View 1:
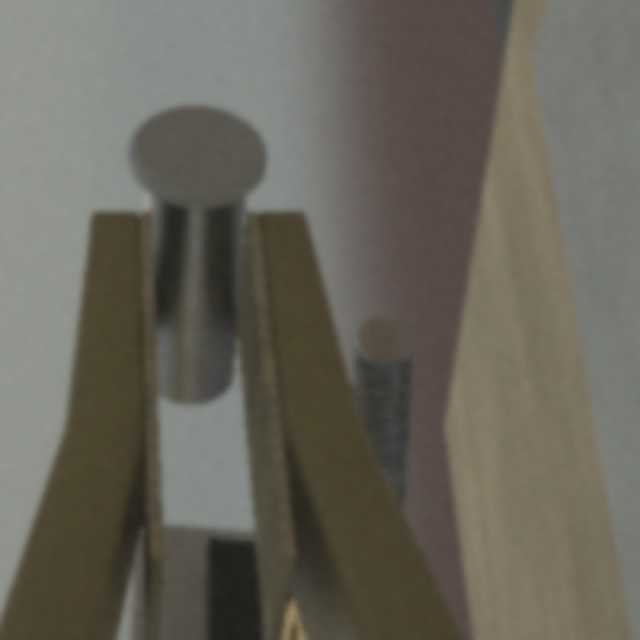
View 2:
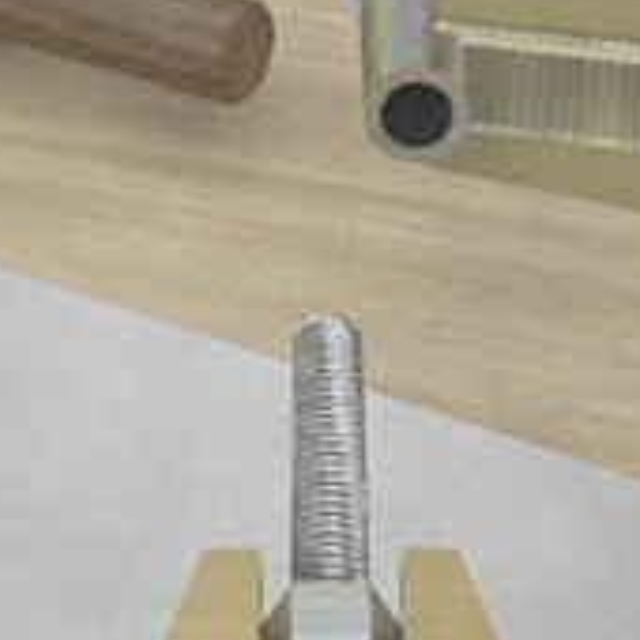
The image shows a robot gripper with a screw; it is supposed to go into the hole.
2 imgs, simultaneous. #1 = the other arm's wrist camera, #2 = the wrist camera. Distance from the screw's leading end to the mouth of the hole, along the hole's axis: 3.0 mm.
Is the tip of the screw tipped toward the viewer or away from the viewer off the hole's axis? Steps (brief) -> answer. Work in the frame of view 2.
Tip at (327, 340)
30 mm back along its center line: (330, 589)
If it were straight, that would be at (328, 567)
The difference has a component of 23.0 px away from the viewer
At about 11.45 px/mm, that's 23.0 / 11.45 = 2.0 mm
Its tail end leans asin(2.0 / 30) = 4° that way, so its tip points toward the viewer
Answer: Toward
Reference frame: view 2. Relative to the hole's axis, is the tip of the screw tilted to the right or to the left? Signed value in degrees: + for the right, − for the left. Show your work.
Tip at (327, 340)
30 mm back along its center line: (330, 589)
If it were straight, that would be at (328, 567)
The difference has a component of 0.7 px to the right
At about 13.71 px/mm, that's 0.7 / 13.71 = 0.1 mm
Its tail end leans asin(0.1 / 30) = 0° that way
Answer: 0
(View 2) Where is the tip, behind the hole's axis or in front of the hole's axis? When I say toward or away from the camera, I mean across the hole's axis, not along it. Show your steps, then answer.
View 2: tip at (327, 340), hole at (416, 115)
View 1: tip at (383, 338), hole at (188, 366)
Let g be the gap along the axis, d the offset away from view 2's camera, and s the offset to the right in view 2
s ≈ -8.2 mm
In view 2 it looks 18.3 mm out along the axis: 0.46 g + 0.89 d + 0.04 s = 18.3
In view 1 it looks -4.0 mm out along the axis: 0.66 g + 0.01 d + 0.75 s = -4.0
Solving: g = 3.0 mm, d = 19.4 mm
Answer: Behind
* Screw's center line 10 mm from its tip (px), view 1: (381, 407)
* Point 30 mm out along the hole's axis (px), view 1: (179, 566)
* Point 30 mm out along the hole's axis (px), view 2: (432, 308)
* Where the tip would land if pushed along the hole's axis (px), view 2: (327, 321)
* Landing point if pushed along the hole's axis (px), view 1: (386, 317)
